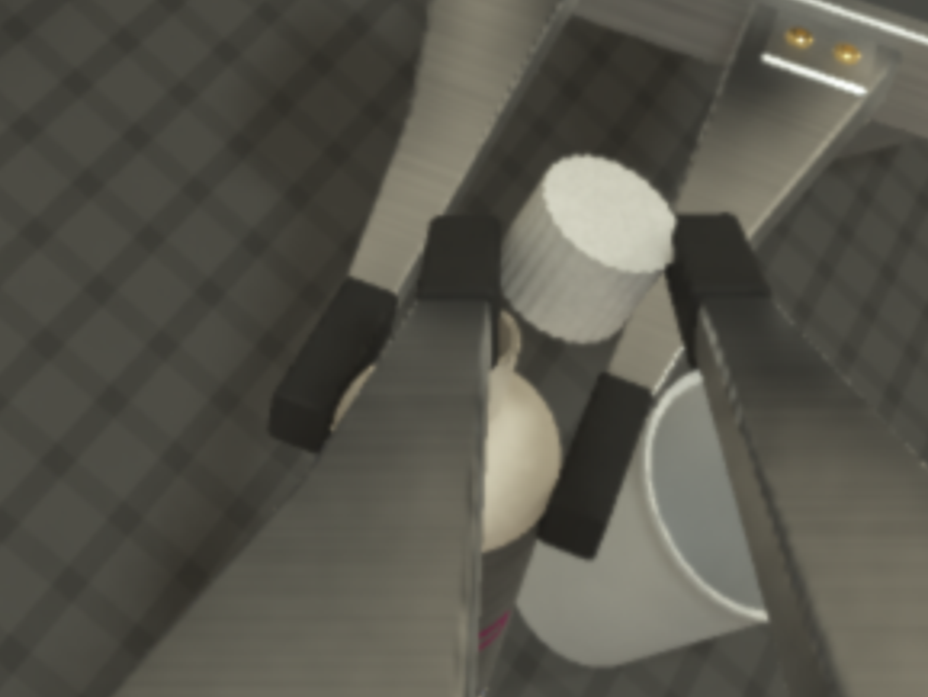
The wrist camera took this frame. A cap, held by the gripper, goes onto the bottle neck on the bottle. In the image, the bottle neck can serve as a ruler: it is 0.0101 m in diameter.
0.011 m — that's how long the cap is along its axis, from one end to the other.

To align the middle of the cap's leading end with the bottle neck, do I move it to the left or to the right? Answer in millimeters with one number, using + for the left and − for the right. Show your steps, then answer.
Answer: Leading end at [560, 284], bottle neck at [474, 333]
Gap along the axis ≈ 11.8 mm
Pushed straight on, it lands at [538, 357]
Its miss has a component of 68.7 px to the right
Scale that way ≈ 9.39 px/mm
Offset = 68.7 / 9.39 = 7.3 mm
Final answer: 7.3

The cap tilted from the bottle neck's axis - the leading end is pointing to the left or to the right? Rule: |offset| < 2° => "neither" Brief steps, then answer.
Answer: Leading end at [560, 284]
10 mm back along its center line: [606, 221]
If it were straight, that would be at [581, 215]
The difference has a component of 26.0 px to the right
At about 10.36 px/mm, that's 26.0 / 10.36 = 2.5 mm
Its rear end leans asin(2.5 / 10) = 14° that way, so its leading end points to the left
Final answer: Left

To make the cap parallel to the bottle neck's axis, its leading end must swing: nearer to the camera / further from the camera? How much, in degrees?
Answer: Further, 3°

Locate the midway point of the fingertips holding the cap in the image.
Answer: [583, 250]

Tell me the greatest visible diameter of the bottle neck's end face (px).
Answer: 94 px

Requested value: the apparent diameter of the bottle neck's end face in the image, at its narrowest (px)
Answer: 71 px

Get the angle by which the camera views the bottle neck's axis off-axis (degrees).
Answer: 41°

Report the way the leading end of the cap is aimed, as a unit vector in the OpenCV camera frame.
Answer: [-0.40, 0.62, 0.68]

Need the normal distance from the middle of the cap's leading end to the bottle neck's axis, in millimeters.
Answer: 7.4 mm
